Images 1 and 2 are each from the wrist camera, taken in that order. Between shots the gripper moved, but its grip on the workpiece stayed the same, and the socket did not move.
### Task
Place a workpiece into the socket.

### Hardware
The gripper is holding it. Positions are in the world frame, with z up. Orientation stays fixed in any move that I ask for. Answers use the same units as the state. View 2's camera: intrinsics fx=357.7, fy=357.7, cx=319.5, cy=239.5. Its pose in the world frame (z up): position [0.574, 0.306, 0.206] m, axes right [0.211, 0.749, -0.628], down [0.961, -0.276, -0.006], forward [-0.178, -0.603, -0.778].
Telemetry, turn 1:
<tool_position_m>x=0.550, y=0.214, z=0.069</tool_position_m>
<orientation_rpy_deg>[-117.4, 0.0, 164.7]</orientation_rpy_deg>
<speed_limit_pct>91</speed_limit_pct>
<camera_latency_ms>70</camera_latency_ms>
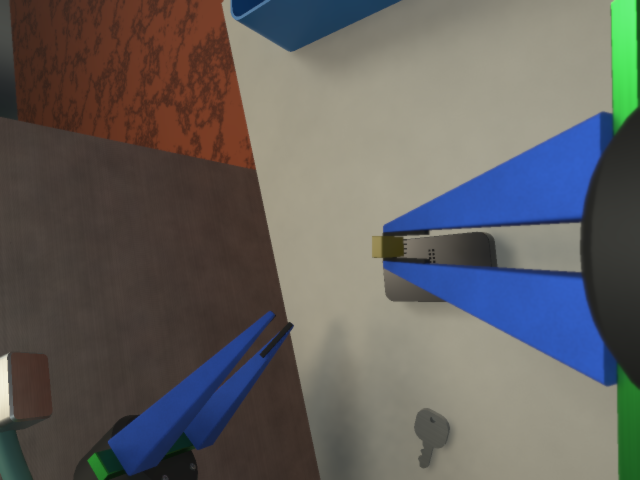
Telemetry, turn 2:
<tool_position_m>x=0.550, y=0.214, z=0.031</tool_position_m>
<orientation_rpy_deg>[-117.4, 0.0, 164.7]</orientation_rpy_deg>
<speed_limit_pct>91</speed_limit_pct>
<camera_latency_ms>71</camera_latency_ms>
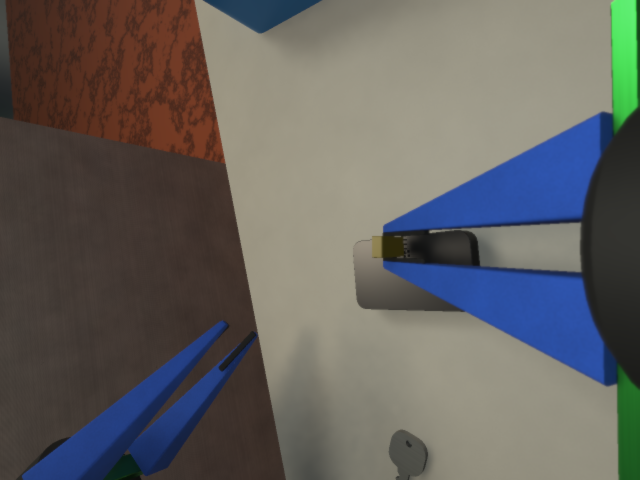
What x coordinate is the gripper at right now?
0.550 m

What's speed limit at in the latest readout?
91%

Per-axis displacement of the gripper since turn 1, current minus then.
x=0.000, y=0.000, z=-0.038
